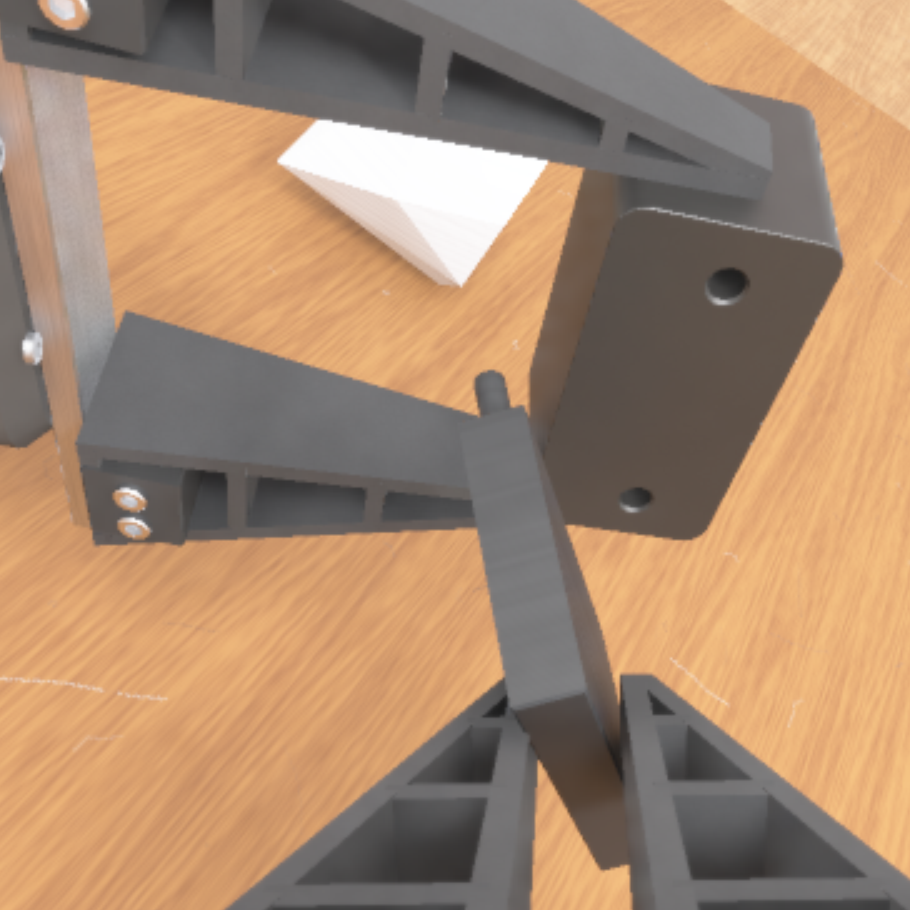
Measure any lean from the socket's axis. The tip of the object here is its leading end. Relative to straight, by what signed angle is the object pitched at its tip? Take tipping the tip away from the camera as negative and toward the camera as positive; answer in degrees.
+3°
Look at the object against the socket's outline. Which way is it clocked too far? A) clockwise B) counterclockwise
B
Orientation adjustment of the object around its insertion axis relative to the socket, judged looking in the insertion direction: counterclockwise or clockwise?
clockwise
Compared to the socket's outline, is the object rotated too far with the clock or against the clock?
against
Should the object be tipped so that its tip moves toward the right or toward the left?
Its tip should move toward the right.
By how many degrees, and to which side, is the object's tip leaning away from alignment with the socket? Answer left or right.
10 degrees, left
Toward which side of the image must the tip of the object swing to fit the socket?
Right
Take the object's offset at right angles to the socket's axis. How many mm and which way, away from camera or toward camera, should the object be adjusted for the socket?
1.7 mm toward the camera.
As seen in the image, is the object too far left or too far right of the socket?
Too far left
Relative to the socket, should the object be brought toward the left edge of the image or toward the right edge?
It should be brought toward the right edge.
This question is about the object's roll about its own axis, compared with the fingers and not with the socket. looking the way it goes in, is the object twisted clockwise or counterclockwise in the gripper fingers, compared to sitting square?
counterclockwise
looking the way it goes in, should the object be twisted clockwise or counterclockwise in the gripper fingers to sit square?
clockwise
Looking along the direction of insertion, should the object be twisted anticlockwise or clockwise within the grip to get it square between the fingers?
clockwise
